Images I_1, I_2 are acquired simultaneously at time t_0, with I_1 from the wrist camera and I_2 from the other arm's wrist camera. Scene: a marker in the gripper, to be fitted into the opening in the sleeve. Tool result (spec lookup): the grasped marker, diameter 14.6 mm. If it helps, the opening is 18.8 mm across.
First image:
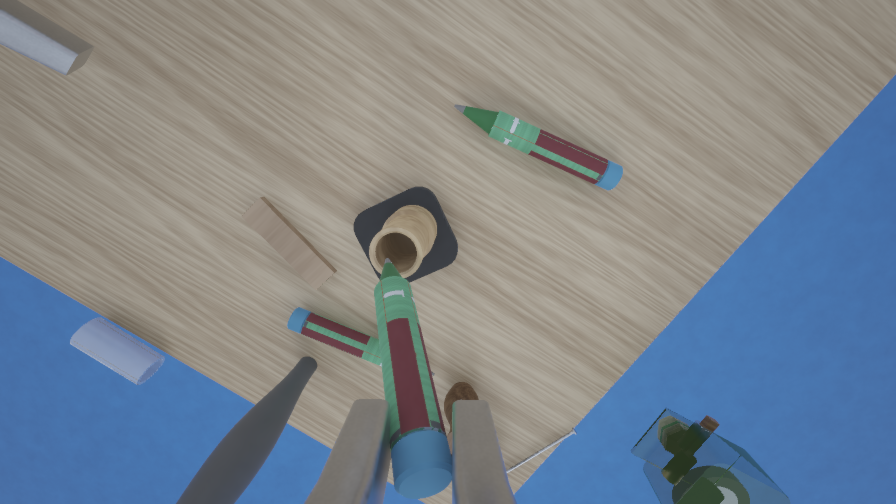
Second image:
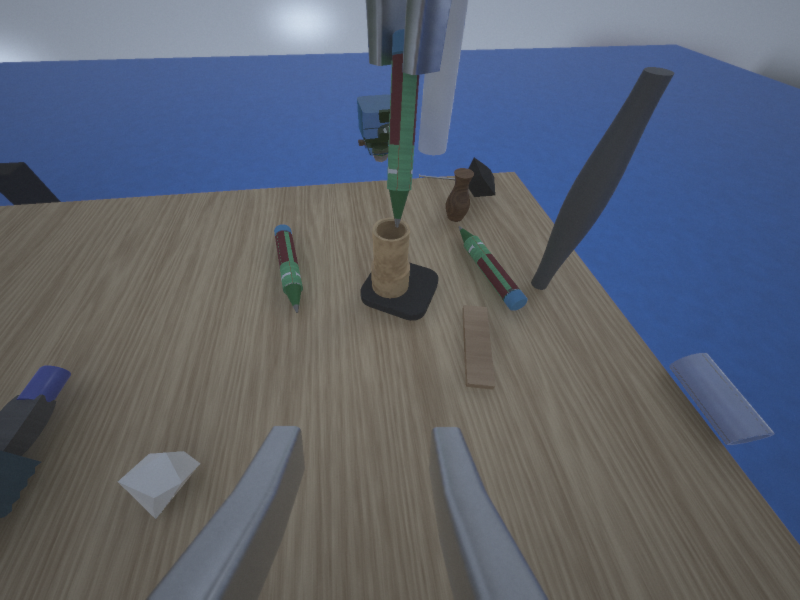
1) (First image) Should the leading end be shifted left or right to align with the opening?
right

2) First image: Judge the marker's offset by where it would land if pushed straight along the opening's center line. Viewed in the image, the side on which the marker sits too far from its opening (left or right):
Left
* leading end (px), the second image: (397, 227)
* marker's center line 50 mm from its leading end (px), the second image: (401, 138)
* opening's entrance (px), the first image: (395, 253)

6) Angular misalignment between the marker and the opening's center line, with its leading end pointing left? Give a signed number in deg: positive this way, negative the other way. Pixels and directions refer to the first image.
16

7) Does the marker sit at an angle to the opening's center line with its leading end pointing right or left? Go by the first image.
left
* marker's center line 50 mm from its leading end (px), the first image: (401, 341)
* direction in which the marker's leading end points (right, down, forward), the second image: [-0.04, 0.89, 0.45]
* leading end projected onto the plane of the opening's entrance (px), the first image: (388, 257)
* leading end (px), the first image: (387, 259)
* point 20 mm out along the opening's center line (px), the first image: (385, 267)
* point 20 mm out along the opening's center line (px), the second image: (391, 201)
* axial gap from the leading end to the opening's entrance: 2.3 mm

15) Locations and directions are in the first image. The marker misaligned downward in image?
Yes

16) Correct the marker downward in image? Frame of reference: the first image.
No
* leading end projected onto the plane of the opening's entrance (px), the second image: (396, 230)
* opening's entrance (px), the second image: (391, 228)

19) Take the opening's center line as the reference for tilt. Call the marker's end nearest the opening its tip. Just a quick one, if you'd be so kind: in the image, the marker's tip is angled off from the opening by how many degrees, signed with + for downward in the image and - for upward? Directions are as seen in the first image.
-17°

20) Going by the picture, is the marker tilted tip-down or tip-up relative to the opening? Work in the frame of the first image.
tip-up
